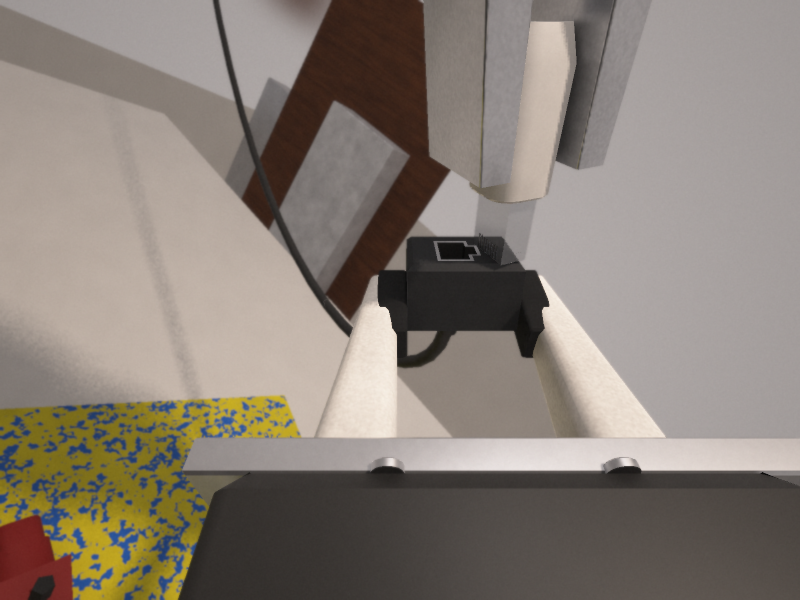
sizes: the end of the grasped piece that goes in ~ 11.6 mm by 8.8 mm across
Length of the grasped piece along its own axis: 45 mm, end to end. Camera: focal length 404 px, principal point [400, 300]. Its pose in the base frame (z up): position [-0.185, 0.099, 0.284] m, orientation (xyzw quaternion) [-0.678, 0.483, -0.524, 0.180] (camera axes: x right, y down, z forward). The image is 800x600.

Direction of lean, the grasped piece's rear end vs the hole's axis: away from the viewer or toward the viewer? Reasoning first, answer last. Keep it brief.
If it were straight, the grasped piece would be seen about 70° from end-on
It's seen about 63° from end-on
Its rear end leans 70 - 63 = 7° toward the viewer, so its leading end points away from the viewer
Answer: Toward
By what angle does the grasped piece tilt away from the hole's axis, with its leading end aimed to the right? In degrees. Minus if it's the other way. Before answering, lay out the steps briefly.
Leading end at [497, 252]
30 mm back along its center line: [519, 115]
If it were straight, that would be at [514, 113]
The difference has a component of 3.7 px to the right
At about 5.17 px/mm, that's 3.7 / 5.17 = 0.7 mm
Its rear end leans asin(0.7 / 30) = 1° that way, so its leading end points to the left
Answer: -1
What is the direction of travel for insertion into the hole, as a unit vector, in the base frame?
[0.00, -0.54, -0.84]
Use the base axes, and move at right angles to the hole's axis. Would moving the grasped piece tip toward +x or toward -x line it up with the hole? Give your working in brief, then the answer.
Move to the right ≈ -10.8 mm, along [-0.21, -0.83, 0.52]
Move away from the viewer ≈ 1.2 mm, along [0.98, -0.18, 0.11]
x: -10.8 × -0.21 + 1.2 × 0.98 = 3.4 mm
Answer: +x
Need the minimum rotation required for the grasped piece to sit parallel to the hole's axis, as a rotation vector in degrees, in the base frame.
[0, 6, -4]
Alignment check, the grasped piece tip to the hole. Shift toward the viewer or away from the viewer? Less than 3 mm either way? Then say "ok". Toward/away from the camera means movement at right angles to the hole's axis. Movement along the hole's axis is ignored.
ok
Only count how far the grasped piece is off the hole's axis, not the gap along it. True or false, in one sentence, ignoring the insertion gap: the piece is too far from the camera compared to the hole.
False, it is not too far from the camera.
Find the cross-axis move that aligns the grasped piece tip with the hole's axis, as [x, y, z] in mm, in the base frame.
[3.4, 8.7, -5.5]
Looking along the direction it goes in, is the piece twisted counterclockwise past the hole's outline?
Yes.
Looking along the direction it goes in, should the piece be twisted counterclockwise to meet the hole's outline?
No.
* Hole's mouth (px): [452, 250]
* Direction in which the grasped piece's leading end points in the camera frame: [0.00, 0.82, 0.57]
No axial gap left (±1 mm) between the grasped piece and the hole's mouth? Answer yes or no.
Yes
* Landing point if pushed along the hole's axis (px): [497, 255]
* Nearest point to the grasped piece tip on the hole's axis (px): [452, 247]
